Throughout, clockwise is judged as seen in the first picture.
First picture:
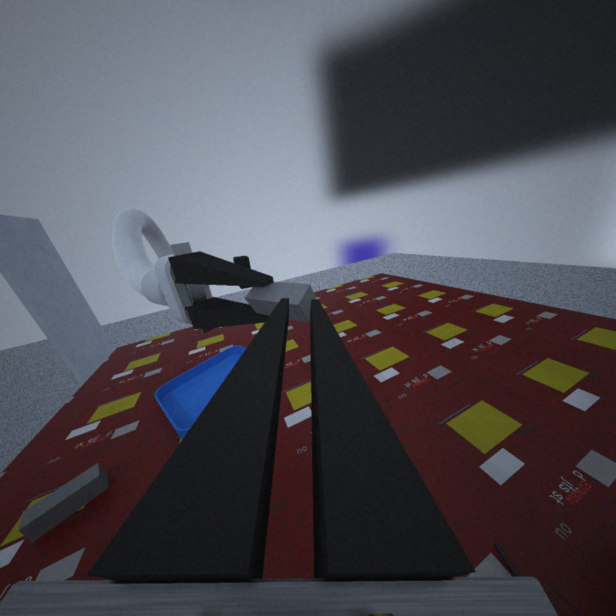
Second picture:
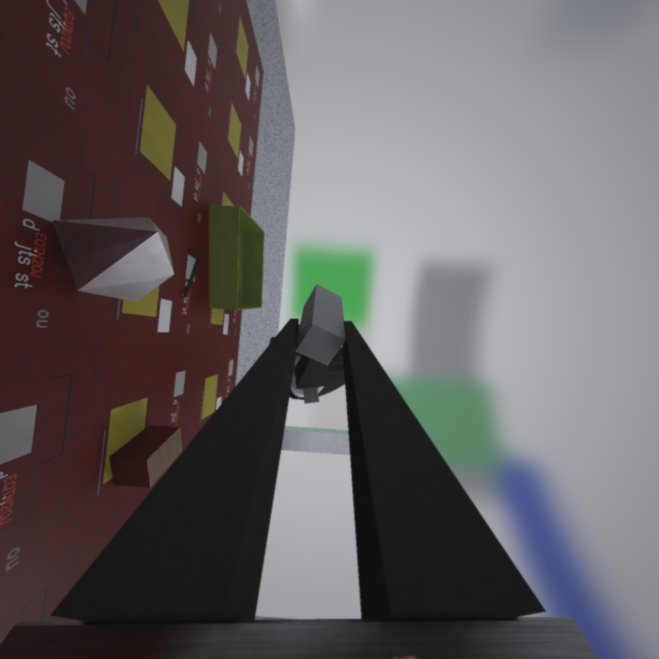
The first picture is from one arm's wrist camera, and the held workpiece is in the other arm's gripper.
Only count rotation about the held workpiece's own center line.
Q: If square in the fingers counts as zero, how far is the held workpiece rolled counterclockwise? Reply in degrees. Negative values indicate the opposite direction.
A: 27
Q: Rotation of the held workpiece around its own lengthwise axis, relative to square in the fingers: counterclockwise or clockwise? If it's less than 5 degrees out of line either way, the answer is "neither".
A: Counterclockwise
